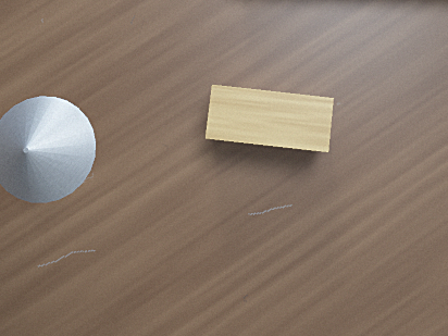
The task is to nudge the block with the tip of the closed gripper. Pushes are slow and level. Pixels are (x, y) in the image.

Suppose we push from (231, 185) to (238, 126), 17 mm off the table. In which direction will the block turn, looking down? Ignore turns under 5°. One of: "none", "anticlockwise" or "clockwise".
clockwise
